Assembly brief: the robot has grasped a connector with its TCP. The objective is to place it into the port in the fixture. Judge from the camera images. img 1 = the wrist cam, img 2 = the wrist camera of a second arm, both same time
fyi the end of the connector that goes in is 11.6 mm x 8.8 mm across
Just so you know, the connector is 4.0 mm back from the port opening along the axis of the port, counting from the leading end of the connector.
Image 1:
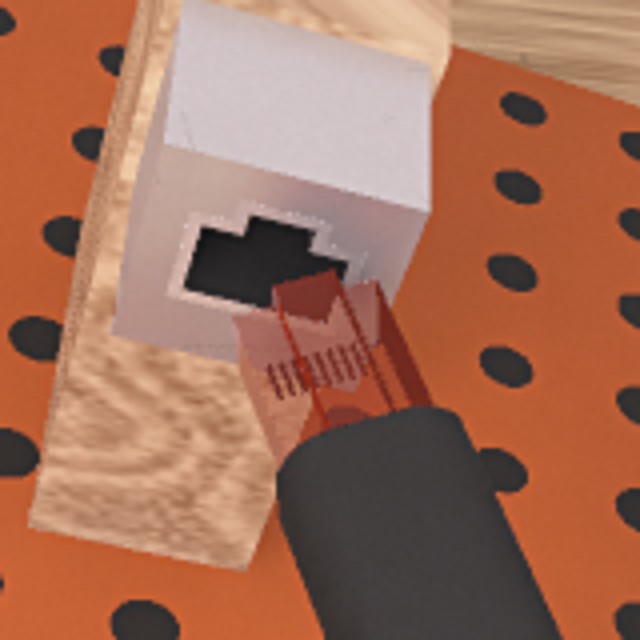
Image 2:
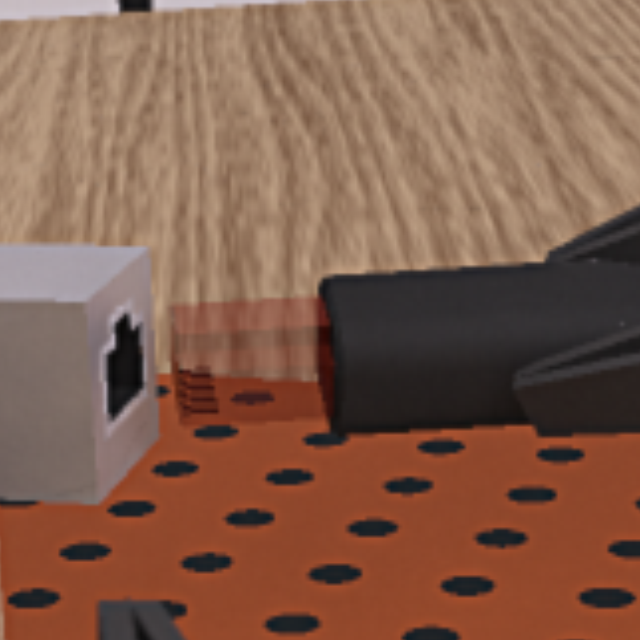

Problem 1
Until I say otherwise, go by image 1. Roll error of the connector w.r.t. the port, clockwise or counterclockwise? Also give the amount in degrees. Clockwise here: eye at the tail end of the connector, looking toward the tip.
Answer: Counterclockwise, 19 deg

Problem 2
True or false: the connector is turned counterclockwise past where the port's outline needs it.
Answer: True

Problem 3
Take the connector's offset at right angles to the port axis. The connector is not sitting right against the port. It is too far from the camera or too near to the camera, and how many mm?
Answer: Too far from the camera, by 1 mm.

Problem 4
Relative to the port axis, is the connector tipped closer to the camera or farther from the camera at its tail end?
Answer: Farther

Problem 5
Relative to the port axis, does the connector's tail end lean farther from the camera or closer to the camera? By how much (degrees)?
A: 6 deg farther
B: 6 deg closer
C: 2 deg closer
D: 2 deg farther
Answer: A

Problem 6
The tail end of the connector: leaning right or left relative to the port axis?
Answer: Right

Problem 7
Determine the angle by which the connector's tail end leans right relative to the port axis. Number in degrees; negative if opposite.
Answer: 21

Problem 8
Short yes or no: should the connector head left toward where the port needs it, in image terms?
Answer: Yes

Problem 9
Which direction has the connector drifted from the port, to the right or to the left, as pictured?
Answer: It has drifted to the right.

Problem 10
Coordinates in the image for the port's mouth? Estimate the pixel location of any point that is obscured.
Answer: (265, 275)

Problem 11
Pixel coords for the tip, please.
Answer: (306, 322)

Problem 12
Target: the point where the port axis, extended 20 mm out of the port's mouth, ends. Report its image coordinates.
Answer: (250, 457)

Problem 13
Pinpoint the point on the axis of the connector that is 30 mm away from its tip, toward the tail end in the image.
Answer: (437, 631)

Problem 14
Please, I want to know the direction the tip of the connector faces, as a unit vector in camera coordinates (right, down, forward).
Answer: [-0.35, -0.79, 0.51]

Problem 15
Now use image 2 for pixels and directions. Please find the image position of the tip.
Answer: (174, 365)

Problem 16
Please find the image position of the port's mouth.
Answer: (124, 372)

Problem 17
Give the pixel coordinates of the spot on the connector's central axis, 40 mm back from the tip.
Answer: (578, 340)

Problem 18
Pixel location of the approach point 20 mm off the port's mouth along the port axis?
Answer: (324, 378)

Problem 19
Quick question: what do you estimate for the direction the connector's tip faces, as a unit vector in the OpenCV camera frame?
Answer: [-1.00, 0.06, 0.01]

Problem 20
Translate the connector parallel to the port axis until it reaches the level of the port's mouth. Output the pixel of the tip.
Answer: (135, 364)

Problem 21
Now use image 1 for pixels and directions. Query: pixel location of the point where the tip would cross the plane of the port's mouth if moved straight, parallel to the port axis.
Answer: (308, 288)
